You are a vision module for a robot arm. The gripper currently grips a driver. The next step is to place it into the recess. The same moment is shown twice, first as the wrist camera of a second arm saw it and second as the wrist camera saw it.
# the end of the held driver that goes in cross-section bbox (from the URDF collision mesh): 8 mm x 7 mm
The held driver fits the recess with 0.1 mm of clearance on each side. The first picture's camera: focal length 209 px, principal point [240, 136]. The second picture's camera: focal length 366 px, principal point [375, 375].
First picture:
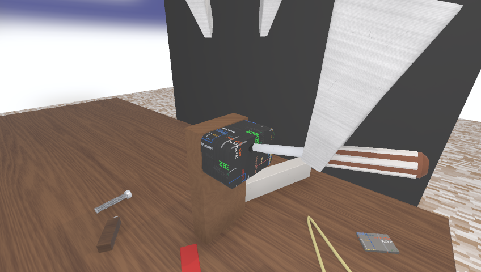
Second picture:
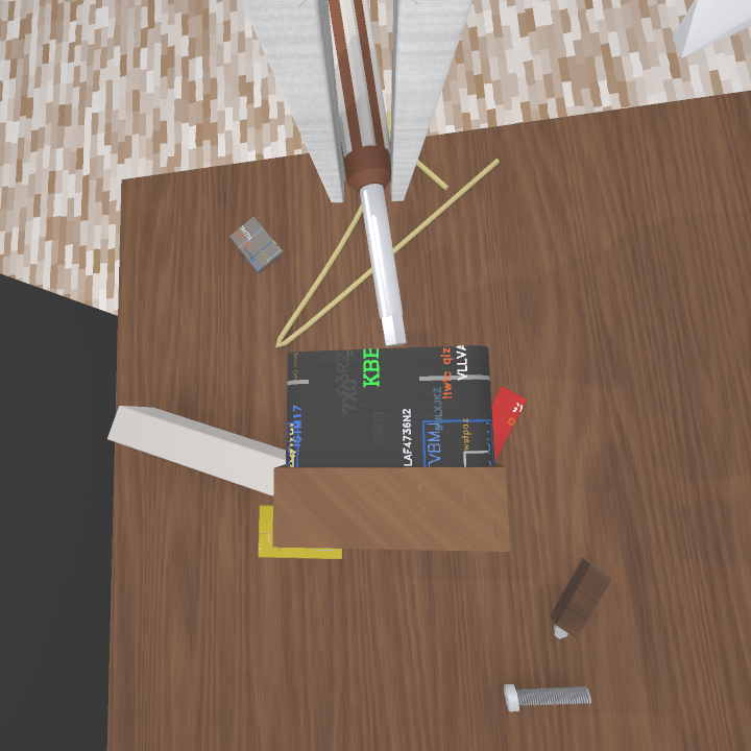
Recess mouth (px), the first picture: [251, 148]
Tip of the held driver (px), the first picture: [254, 147]
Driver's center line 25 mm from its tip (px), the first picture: [279, 149]
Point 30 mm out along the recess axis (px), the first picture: [279, 159]
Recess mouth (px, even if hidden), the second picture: [396, 354]
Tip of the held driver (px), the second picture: [395, 345]
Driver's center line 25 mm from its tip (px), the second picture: [384, 272]
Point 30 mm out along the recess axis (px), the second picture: [395, 272]
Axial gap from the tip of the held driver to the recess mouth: 2.8 mm
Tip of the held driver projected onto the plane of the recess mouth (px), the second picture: [396, 353]
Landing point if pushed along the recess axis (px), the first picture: [251, 146]
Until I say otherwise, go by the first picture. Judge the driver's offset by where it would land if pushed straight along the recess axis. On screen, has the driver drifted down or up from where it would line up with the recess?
Up
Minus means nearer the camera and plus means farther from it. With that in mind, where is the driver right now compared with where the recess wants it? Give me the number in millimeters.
-0.9 mm
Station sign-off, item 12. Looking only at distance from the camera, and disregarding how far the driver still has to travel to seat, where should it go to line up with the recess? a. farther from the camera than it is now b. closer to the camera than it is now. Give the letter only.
a
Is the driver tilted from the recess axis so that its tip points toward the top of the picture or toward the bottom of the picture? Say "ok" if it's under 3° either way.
Down
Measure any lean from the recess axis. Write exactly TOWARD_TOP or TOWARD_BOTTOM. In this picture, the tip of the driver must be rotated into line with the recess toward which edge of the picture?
TOWARD_TOP
